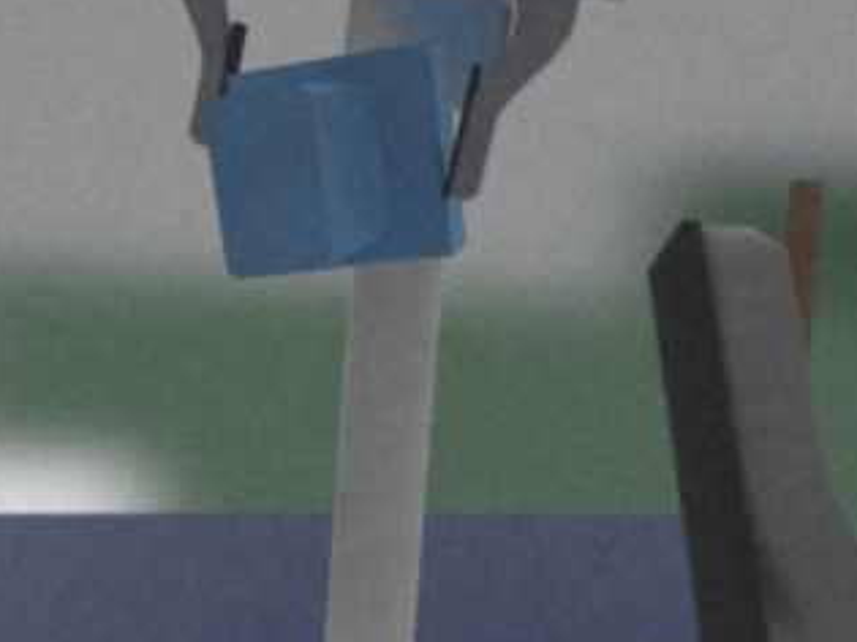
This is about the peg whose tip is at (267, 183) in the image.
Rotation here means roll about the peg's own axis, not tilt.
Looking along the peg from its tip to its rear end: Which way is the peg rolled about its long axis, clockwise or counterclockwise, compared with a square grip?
counterclockwise
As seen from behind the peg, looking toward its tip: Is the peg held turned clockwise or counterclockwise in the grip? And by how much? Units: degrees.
19° clockwise
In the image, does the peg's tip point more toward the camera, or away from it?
toward
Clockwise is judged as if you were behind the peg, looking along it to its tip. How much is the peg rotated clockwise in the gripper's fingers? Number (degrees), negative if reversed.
19
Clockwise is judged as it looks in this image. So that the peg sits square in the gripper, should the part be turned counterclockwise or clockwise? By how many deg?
19° clockwise
